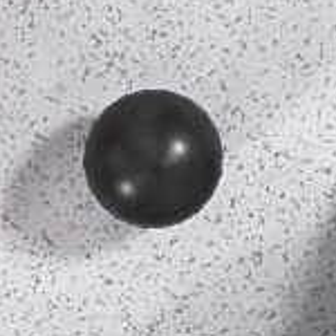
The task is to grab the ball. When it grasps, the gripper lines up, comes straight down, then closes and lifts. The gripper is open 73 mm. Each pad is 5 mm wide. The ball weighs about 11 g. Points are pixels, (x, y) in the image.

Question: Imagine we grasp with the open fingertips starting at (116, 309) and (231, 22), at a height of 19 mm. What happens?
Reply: It's held firmly, and lifts cleanly.
